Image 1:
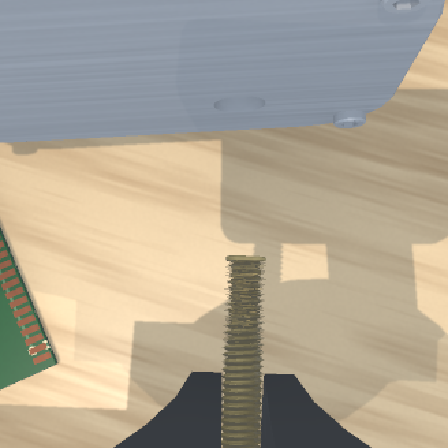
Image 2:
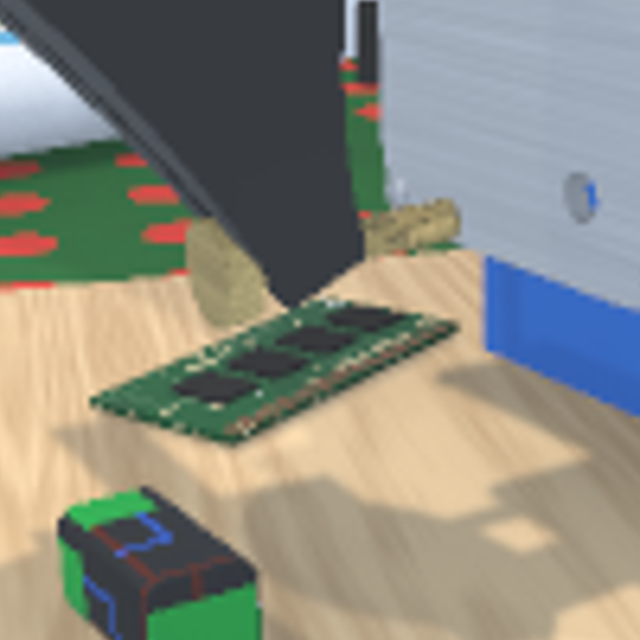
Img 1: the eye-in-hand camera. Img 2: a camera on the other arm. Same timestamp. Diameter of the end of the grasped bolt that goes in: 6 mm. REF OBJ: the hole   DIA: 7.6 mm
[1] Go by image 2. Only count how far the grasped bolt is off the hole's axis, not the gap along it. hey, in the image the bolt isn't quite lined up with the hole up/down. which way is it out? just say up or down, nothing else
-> up
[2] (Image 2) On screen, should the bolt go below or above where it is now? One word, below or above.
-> below
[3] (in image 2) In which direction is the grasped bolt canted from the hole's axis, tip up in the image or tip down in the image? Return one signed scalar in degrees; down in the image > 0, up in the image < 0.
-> -1
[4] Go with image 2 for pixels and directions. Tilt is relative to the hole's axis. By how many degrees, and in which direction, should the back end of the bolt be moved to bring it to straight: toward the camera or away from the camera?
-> 5°, toward the camera
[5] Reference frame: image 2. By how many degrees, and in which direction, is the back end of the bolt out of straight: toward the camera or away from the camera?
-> 5°, away from the camera
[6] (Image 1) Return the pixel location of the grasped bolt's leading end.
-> [246, 256]
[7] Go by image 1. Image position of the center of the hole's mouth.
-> [239, 104]
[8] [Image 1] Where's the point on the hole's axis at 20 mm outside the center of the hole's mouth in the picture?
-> [246, 240]
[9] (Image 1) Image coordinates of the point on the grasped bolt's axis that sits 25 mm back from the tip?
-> [240, 435]
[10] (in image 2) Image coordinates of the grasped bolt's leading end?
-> [450, 218]
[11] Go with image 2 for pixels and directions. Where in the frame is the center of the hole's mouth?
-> [580, 198]
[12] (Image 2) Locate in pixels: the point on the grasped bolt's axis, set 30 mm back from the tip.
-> [248, 265]
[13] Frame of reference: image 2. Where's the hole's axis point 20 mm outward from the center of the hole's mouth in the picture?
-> [465, 222]
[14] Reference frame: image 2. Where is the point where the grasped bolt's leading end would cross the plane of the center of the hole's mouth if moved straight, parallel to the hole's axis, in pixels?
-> [579, 190]
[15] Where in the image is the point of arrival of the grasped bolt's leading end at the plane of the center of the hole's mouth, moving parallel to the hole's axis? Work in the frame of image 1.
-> [238, 102]
